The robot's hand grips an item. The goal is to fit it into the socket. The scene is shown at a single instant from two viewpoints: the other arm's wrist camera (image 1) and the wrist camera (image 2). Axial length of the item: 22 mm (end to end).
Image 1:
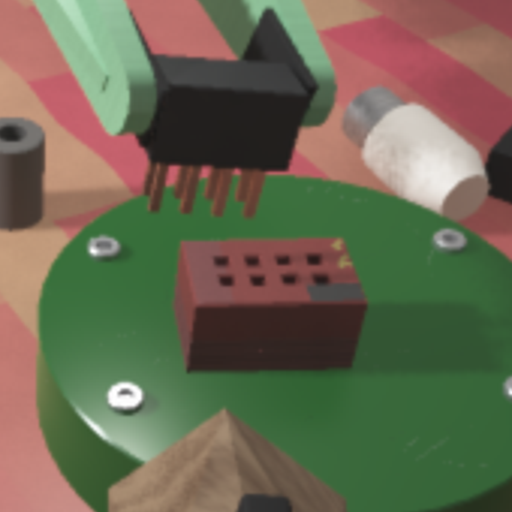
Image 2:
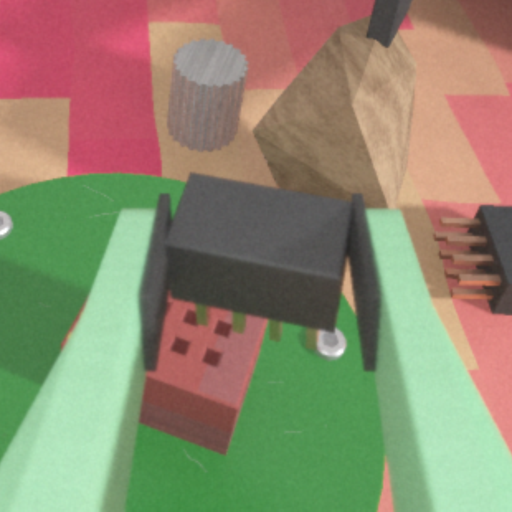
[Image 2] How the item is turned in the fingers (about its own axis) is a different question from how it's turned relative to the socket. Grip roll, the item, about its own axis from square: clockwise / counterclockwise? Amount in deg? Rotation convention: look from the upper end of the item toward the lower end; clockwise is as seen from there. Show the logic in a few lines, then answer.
Across its lower end, its midline runs from (204, 303) to (321, 327)
Square in the fingers, that would run from (201, 315) to (321, 315)
So it's rolled about 13° clockwise
Answer: 13° clockwise
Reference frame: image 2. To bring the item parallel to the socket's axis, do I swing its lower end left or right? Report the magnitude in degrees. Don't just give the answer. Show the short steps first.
Lower end at (261, 315)
20 mm back along its center line: (261, 230)
If it were straight, that would be at (285, 223)
The difference has a component of 23.1 px left
At about 8.09 px/mm, that's 23.1 / 8.09 = 2.9 mm
Its upper end leans asin(2.9 / 20) = 8° that way, so its lower end points right
Answer: 8° left
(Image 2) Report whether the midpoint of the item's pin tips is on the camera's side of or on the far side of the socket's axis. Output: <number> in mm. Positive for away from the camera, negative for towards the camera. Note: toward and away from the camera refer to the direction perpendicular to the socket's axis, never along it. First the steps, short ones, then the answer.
Image 2: lower end at (261, 315), socket at (170, 324)
Image 1: lower end at (197, 204), socket at (271, 269)
Let g be the gap along the axis, d the offset away from image 2's camera, and s the offset to the right in image 2
s ≈ 12.8 mm
In image 2 it looks 2.5 mm out along the axis: 0.53 g + 0.84 d - 0.08 s = 2.5
In image 1 it looks 8.2 mm out along the axis: 0.8 g - 0.54 d - 0.27 s = 8.2
Solving: g = 12.2 mm, d = -3.5 mm
Answer: -3.5
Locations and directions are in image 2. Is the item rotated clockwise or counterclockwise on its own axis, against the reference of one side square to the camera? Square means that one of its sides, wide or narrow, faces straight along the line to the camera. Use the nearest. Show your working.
Across its lower end, its midline runs from (204, 303) to (321, 327)
Square to the camera, that would run from (201, 316) to (321, 314)
So it's rolled about 14° clockwise
Answer: clockwise
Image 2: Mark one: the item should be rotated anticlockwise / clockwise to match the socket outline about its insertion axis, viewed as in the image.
clockwise
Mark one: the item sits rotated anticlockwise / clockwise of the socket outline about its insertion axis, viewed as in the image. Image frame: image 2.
anticlockwise
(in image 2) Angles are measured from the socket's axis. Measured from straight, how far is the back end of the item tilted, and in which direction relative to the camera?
5°, toward the camera
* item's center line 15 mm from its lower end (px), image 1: (218, 116)
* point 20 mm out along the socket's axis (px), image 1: (290, 165)
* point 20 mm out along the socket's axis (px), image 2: (181, 242)
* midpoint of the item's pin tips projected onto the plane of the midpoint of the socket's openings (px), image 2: (249, 362)
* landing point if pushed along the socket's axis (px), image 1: (189, 266)
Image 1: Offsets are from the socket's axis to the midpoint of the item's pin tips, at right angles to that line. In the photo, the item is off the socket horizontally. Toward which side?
The left side
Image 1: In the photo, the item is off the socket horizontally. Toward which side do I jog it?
The right side
